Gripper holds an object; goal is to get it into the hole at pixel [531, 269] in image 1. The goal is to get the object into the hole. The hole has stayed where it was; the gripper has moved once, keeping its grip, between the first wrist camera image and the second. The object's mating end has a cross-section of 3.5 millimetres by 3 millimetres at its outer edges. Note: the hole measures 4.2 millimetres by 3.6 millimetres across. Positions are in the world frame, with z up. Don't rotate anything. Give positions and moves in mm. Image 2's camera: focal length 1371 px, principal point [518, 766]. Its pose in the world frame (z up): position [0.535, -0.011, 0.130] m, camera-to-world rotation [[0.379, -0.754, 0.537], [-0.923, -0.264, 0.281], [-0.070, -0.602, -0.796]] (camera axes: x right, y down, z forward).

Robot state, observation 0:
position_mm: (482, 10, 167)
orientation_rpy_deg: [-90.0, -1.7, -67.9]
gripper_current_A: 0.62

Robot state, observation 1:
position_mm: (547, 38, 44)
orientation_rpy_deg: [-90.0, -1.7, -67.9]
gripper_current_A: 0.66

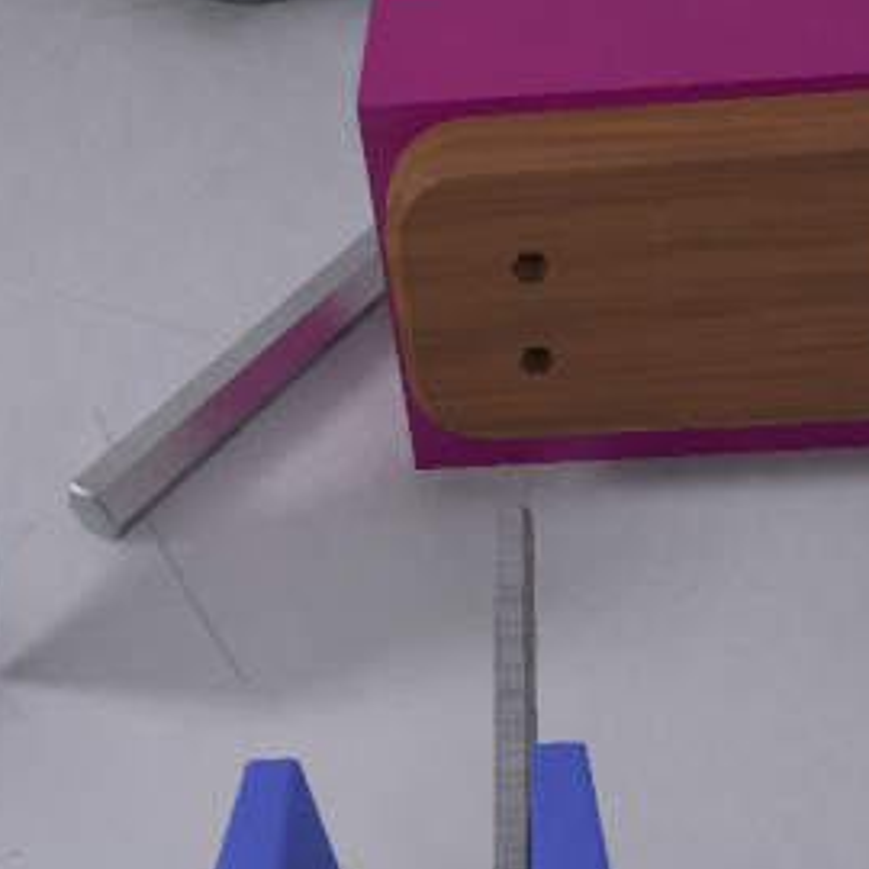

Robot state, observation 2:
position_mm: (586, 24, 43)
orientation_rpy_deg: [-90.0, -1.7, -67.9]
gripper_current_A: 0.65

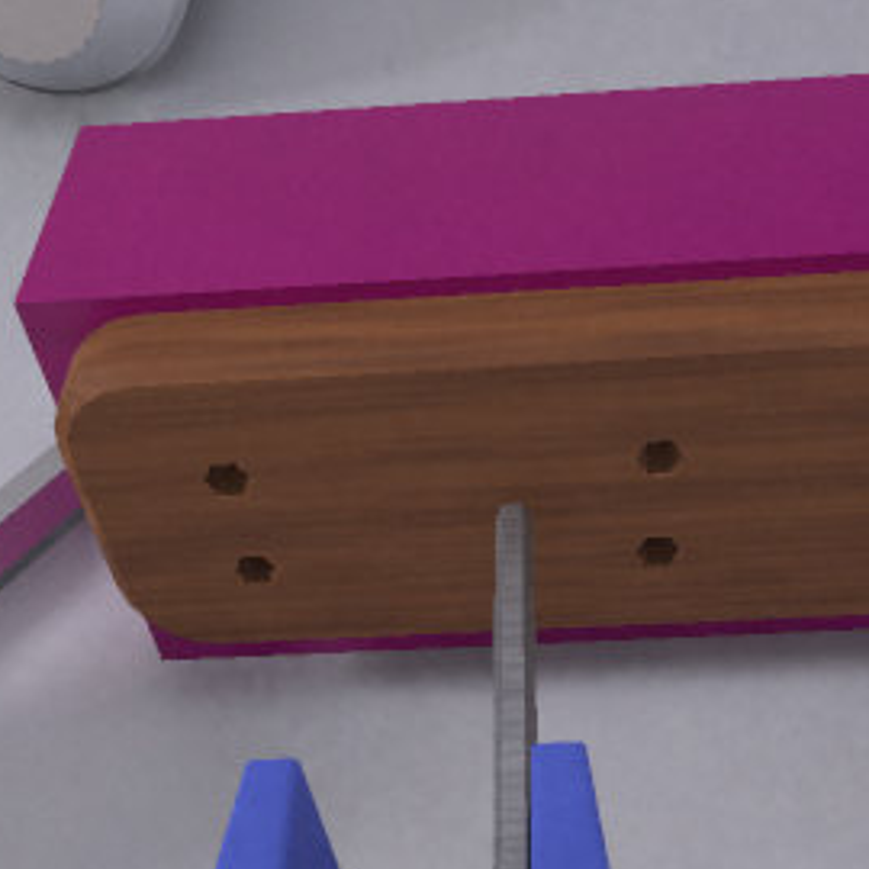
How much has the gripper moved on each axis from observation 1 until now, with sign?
(39, -14, -1)
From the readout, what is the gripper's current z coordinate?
43 mm
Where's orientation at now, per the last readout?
[-90.0, -1.7, -67.9]
